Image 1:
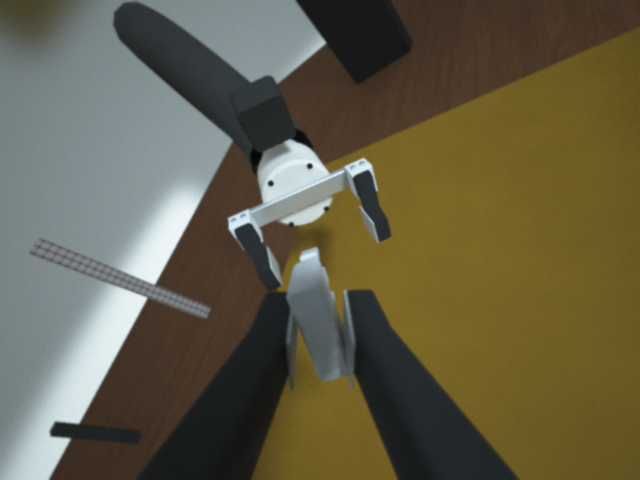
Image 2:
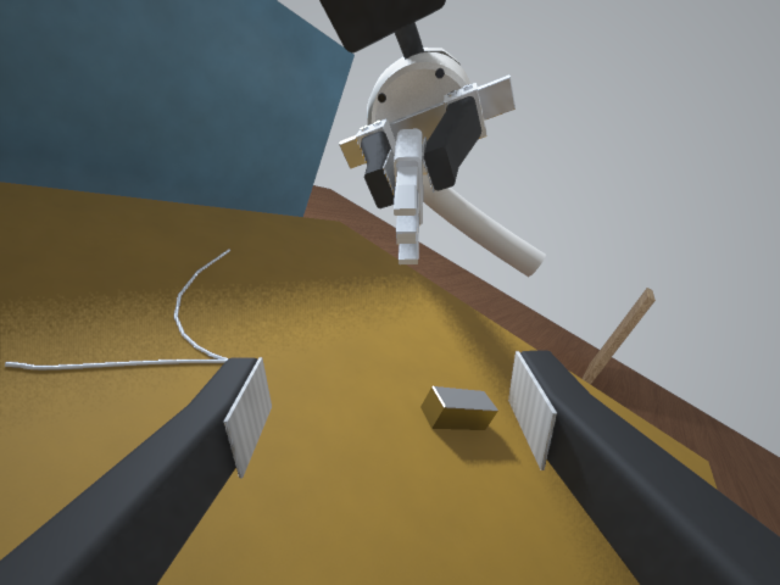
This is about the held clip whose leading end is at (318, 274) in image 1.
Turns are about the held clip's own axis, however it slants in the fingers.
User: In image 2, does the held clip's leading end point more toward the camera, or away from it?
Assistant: toward
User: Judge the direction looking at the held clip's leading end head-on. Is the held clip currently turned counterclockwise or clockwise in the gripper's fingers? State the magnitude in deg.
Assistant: 18° clockwise
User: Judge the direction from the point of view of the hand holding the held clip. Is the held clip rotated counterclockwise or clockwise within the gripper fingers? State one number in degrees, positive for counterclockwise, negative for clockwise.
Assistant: +18
